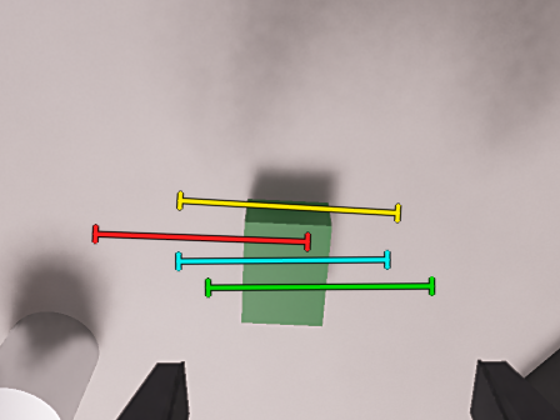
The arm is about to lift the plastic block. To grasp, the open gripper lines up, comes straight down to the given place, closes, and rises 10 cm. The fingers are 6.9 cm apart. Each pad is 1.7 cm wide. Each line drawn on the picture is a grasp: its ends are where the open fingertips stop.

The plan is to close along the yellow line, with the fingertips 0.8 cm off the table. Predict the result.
It's held firmly, and lifts cleanly.
